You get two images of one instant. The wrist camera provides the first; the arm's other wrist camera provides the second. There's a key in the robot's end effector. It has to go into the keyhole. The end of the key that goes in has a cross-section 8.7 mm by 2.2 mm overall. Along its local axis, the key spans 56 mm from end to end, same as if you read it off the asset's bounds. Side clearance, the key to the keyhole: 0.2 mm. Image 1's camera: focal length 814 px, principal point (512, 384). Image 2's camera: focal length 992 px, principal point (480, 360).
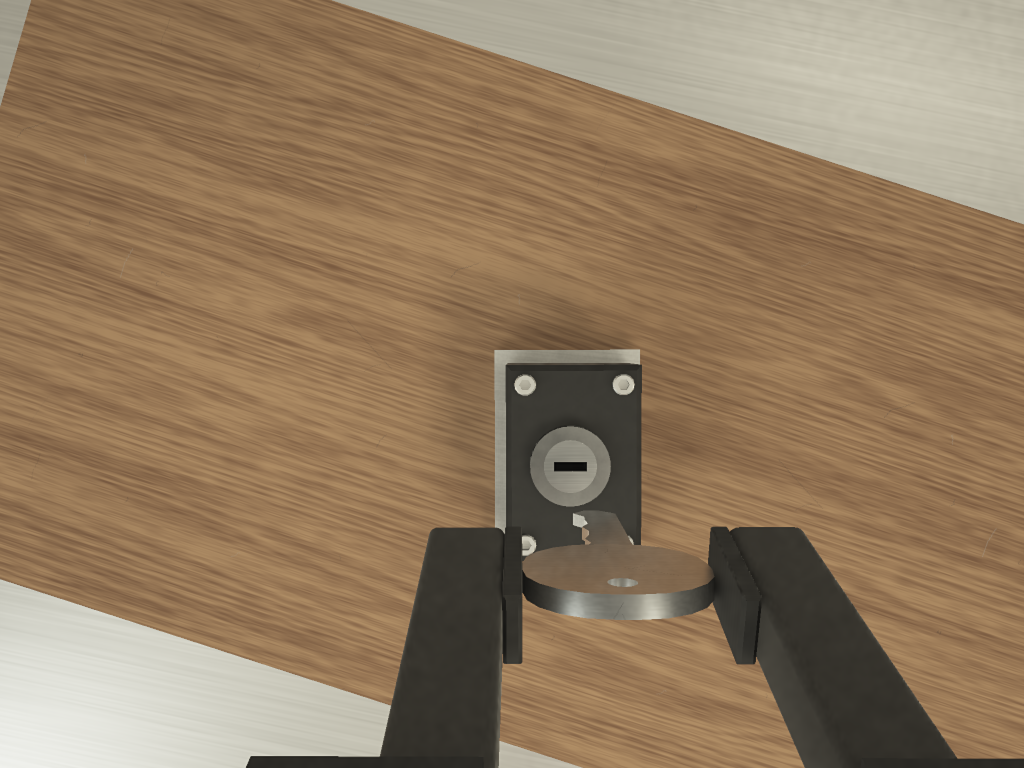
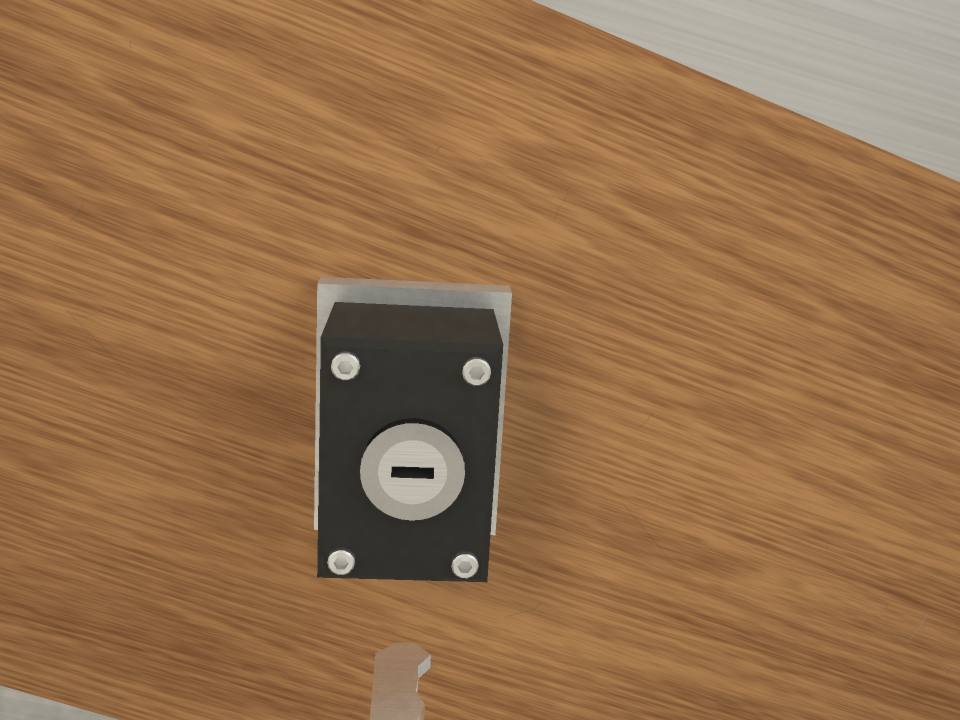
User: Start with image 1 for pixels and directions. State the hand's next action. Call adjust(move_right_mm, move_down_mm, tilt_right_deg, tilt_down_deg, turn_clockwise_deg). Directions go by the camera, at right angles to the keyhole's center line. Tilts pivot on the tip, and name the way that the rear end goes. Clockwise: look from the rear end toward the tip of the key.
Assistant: adjust(0.0, 0.0, 0, 0, 0)
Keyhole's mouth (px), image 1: (570, 466)
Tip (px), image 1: (590, 516)
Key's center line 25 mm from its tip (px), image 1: (603, 547)
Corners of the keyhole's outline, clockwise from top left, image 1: (553, 461), (586, 461), (586, 471), (553, 471)
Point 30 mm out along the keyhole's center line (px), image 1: (577, 484)
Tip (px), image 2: (405, 649)
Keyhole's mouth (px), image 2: (412, 472)
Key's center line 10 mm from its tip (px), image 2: (404, 689)
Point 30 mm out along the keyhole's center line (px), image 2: (410, 535)
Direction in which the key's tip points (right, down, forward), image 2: [-0.05, -0.28, 0.96]
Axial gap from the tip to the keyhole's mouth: 68 mm
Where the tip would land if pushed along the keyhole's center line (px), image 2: (412, 472)
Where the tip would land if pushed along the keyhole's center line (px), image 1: (570, 466)
